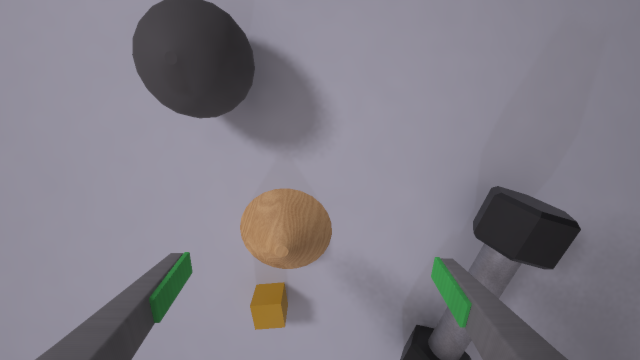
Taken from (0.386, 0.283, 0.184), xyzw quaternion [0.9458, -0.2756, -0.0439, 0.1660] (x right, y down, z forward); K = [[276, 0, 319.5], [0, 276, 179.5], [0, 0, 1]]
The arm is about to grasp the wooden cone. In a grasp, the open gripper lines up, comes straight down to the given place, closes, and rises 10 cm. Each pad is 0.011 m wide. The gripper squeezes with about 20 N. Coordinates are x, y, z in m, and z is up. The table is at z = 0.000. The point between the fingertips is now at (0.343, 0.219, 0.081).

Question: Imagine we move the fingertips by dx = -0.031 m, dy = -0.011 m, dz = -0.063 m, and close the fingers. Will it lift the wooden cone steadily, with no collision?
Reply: No.
